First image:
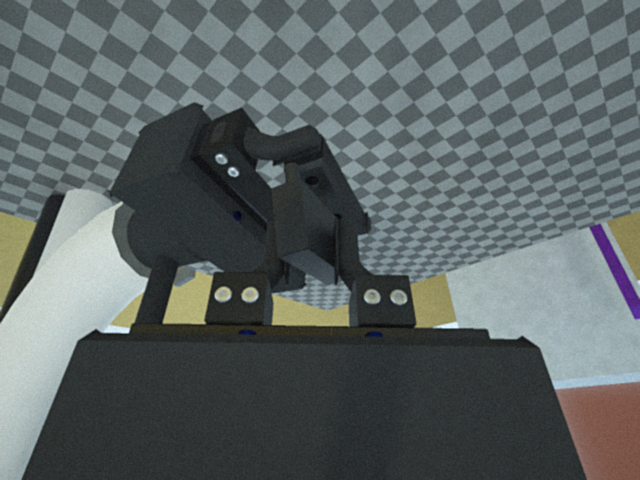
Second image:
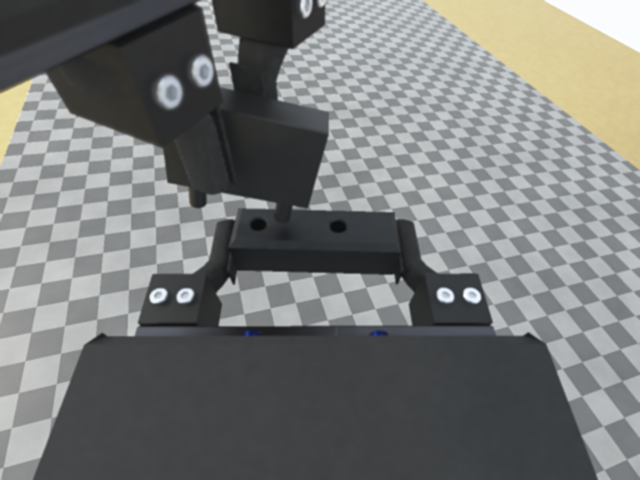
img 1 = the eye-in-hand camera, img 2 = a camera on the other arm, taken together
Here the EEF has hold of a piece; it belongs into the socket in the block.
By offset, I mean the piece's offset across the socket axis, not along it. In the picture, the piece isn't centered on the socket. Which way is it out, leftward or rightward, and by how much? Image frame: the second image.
Leftward, 18.6 mm

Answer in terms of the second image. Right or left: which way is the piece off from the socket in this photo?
It's off to the left.

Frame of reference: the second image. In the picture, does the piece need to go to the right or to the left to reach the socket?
It needs to go to the right.

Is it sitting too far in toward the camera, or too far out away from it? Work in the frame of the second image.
Too far out away from it

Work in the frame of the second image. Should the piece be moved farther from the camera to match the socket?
No

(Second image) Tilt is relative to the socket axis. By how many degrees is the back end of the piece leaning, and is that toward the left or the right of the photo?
12.7°, toward the right.

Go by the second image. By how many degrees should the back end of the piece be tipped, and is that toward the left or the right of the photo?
12.7°, toward the left.

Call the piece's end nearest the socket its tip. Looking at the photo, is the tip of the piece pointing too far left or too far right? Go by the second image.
It's pointing too far left.

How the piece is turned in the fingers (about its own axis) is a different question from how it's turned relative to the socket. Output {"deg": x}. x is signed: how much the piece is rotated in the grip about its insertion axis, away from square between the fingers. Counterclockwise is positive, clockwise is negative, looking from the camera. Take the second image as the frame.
{"deg": 25.2}
